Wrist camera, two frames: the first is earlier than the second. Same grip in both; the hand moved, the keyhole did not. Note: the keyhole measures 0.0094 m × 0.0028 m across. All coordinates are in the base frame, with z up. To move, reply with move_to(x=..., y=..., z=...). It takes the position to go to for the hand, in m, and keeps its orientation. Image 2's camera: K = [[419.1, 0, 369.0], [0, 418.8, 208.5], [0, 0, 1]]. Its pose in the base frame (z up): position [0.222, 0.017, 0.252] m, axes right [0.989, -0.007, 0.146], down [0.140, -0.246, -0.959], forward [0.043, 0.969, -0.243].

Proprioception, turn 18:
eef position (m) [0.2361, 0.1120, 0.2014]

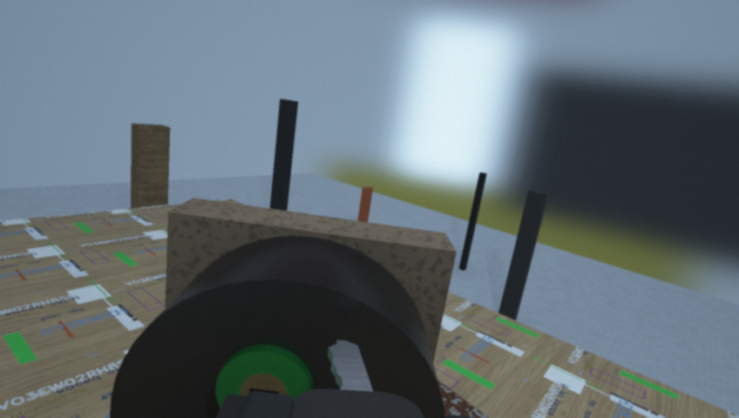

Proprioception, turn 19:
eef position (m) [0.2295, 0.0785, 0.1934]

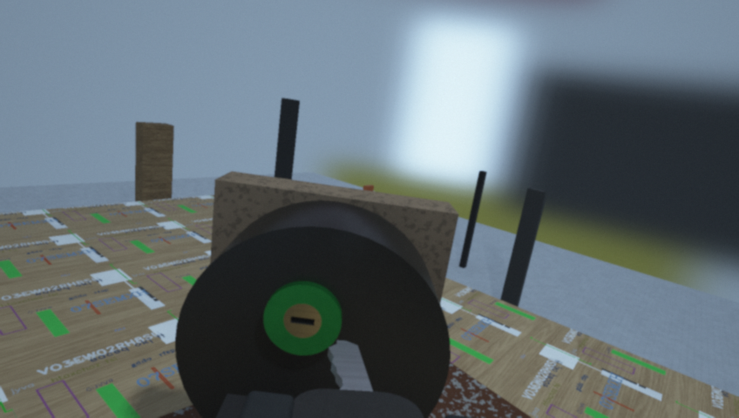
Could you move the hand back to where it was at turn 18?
move_to(x=0.2361, y=0.1120, z=0.2014)
